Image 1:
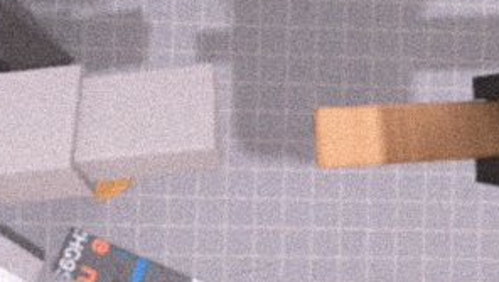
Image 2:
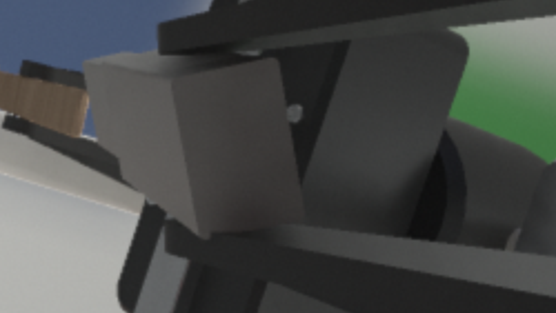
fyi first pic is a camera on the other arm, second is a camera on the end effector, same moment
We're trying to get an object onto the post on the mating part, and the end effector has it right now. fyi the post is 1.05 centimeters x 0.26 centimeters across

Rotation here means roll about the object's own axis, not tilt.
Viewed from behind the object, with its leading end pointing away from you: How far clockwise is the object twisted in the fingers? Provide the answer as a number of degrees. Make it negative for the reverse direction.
-11
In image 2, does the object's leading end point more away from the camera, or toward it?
away
